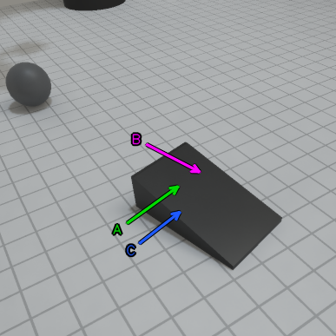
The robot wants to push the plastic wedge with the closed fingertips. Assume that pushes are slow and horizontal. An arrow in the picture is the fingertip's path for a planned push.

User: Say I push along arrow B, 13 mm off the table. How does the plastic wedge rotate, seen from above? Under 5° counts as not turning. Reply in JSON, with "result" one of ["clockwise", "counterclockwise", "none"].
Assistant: {"result": "clockwise"}
